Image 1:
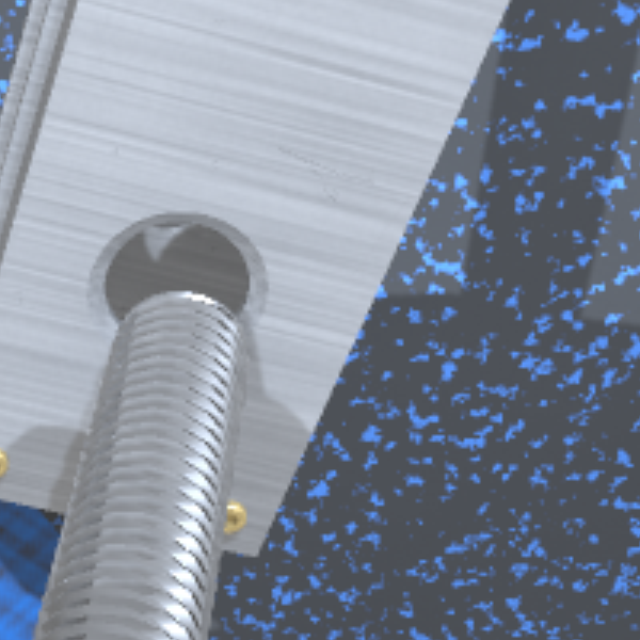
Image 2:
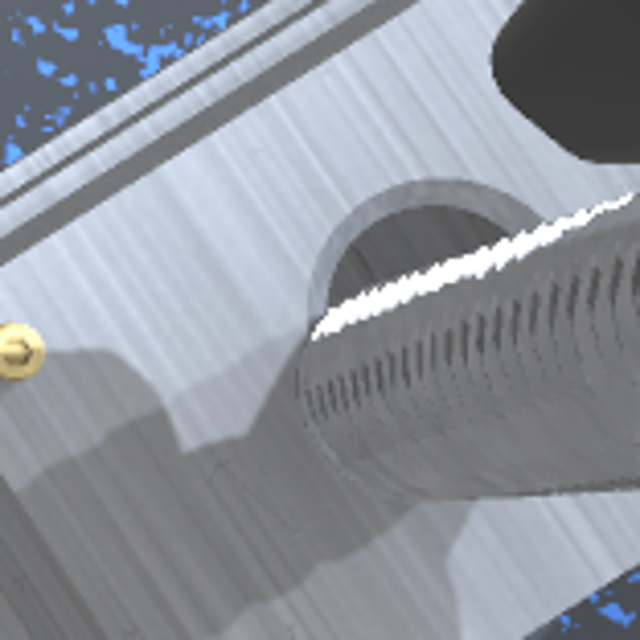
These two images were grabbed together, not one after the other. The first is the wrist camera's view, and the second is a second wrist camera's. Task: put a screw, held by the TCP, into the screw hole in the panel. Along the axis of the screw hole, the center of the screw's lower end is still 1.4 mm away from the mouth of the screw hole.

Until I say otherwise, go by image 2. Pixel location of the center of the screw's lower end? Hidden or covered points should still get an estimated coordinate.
(408, 392)

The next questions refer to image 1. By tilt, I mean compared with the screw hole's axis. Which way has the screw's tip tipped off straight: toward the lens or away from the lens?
Away from the lens, by 2°.

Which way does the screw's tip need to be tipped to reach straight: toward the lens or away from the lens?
Toward the lens, by 2°.

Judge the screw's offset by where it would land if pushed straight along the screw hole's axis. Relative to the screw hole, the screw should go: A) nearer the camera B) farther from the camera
A

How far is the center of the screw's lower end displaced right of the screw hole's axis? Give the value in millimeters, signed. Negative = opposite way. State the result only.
0.1

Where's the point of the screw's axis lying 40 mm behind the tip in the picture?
(137, 560)

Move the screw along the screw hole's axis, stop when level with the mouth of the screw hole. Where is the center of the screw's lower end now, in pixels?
(181, 342)

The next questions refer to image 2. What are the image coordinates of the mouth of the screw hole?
(448, 317)

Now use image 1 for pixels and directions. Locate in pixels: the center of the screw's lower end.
(182, 349)

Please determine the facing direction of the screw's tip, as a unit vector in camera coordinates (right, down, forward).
[0.20, -0.63, 0.75]

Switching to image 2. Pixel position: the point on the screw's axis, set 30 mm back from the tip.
(580, 358)

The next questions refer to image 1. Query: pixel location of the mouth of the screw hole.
(177, 293)

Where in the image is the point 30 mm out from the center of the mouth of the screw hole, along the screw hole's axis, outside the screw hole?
(189, 449)

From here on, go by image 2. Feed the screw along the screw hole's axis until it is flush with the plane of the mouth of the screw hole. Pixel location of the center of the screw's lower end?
(399, 390)
